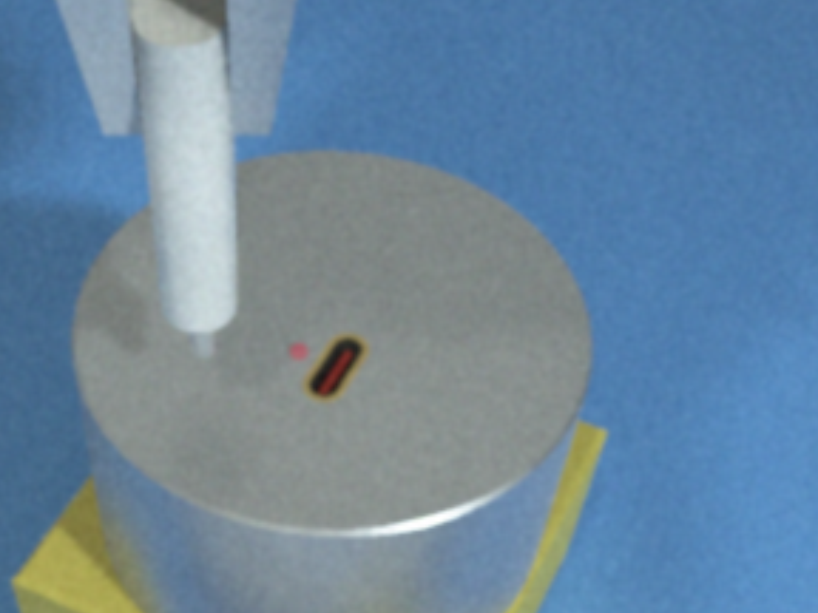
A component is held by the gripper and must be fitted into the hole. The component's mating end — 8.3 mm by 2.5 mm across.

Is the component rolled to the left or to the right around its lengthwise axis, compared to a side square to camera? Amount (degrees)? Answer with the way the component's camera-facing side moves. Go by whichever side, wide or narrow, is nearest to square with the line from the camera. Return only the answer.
4° left
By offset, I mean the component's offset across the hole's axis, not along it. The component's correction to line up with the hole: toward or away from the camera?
Away
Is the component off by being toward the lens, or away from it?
Toward the lens, 4 mm.
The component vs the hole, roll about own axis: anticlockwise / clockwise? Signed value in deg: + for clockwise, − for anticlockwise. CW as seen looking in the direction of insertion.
-28
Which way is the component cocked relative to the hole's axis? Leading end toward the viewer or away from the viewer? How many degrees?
3° away
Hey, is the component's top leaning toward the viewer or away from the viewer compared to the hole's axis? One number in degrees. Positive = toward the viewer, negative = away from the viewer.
+3
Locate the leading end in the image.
[204, 326]
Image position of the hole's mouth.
[336, 367]
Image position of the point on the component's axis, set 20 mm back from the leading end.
[193, 165]
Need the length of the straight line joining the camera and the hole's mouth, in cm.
14.4 cm
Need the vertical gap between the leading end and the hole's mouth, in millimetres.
9
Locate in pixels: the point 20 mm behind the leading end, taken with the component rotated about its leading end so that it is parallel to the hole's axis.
[195, 157]
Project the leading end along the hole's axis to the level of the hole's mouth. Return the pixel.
[207, 391]
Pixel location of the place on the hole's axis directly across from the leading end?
[340, 301]
